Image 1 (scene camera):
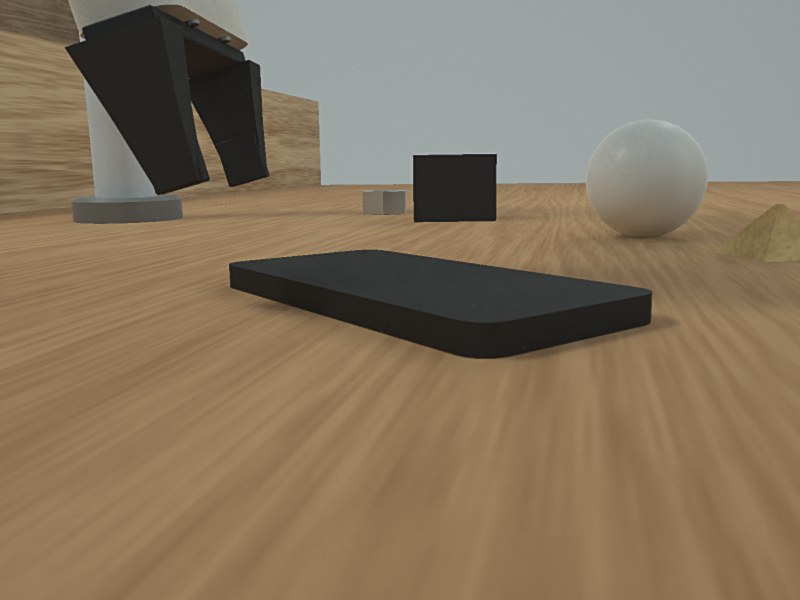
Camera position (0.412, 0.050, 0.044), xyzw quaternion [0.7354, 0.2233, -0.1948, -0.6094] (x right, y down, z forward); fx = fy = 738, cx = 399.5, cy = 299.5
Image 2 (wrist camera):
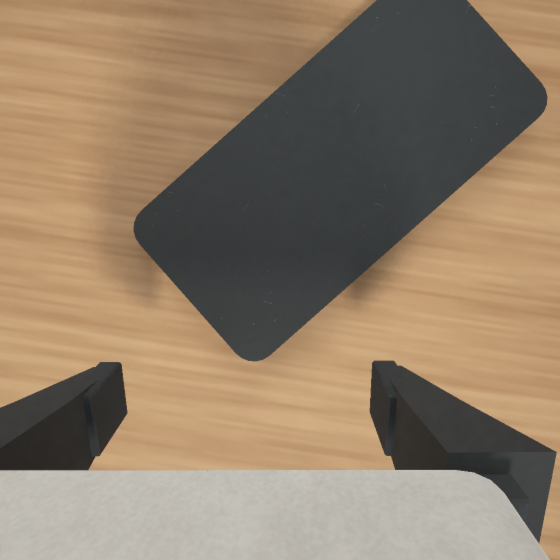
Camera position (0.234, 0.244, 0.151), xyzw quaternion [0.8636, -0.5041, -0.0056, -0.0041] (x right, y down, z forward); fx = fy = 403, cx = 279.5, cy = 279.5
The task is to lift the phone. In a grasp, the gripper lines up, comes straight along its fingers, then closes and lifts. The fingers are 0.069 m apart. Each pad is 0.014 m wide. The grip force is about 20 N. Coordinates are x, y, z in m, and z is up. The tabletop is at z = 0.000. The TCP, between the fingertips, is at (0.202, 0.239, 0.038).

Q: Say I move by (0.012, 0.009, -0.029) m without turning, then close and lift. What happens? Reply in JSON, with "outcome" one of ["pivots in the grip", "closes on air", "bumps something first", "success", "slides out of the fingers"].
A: {"outcome": "slides out of the fingers"}
